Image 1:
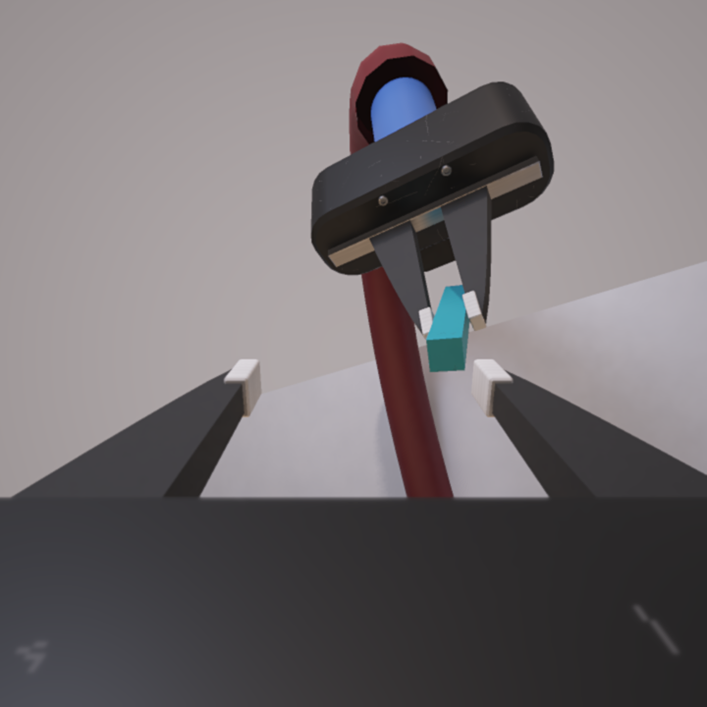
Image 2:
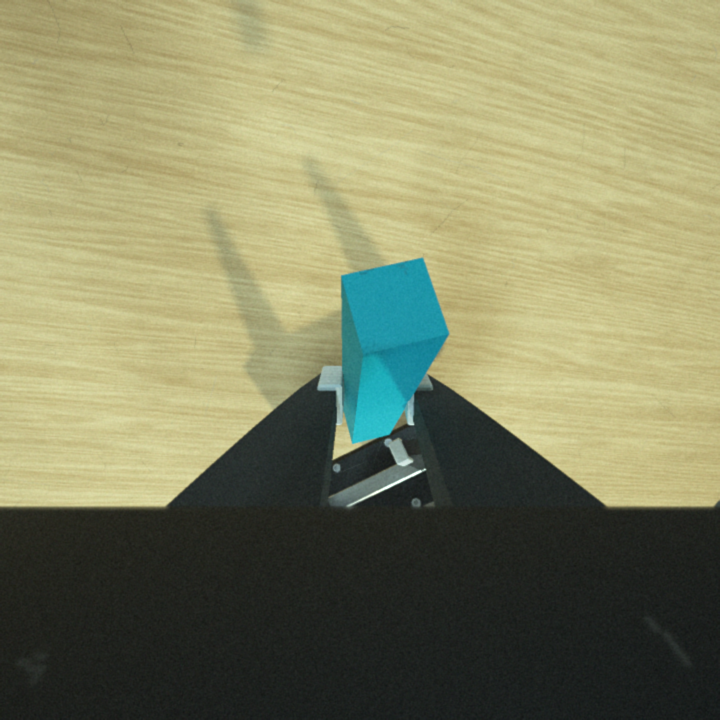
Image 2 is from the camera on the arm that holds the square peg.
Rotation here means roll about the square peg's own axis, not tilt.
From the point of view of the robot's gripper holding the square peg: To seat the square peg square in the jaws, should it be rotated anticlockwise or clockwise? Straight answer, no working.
clockwise
